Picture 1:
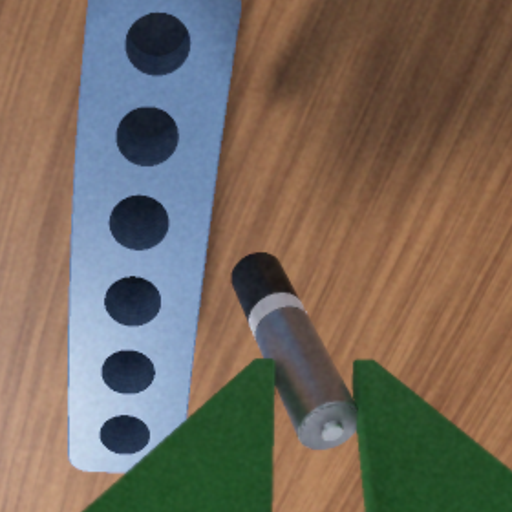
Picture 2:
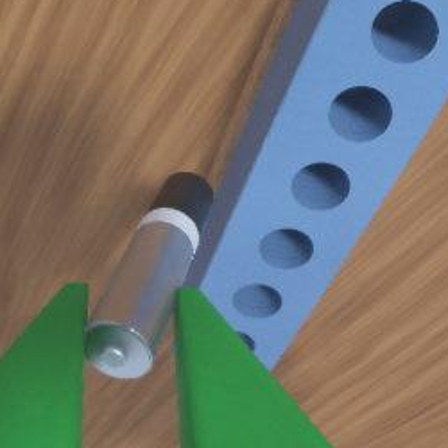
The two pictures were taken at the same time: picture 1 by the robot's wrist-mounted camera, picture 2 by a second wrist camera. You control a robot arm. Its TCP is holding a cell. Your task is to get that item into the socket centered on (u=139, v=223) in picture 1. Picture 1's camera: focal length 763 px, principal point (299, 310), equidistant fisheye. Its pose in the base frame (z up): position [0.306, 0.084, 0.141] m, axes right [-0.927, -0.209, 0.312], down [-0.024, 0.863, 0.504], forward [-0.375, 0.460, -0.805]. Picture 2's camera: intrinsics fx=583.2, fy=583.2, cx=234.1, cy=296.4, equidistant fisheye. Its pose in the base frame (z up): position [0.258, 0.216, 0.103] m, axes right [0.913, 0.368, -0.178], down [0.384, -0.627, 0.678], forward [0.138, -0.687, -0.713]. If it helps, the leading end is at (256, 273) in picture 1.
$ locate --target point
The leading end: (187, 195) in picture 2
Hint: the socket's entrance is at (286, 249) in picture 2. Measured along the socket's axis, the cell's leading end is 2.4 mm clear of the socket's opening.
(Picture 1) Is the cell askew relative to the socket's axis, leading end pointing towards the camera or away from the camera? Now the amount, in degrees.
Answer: towards, 7°
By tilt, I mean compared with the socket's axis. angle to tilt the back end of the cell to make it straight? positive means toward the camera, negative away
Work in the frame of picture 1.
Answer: +7°
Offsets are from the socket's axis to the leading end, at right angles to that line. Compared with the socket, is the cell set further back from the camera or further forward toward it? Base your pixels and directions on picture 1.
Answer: Further back
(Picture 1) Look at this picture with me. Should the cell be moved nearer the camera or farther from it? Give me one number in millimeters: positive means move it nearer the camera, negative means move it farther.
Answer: +13.2 mm
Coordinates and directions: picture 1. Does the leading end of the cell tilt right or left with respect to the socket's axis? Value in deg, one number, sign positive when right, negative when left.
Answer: -7
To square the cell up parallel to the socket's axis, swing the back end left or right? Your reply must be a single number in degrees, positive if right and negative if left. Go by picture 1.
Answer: -7
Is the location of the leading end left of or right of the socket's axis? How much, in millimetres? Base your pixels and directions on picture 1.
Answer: right, 21.3 mm
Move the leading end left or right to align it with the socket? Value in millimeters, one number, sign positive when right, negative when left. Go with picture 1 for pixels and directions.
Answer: -21.3
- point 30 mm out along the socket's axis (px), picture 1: (137, 299)
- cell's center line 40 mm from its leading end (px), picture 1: (322, 410)
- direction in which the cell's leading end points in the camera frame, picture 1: [-0.31, -0.58, 0.75]
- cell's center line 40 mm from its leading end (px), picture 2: (124, 333)
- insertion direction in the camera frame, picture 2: [0.04, -0.72, 0.69]
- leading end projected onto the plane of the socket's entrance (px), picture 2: (188, 188)
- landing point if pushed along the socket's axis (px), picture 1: (254, 268)
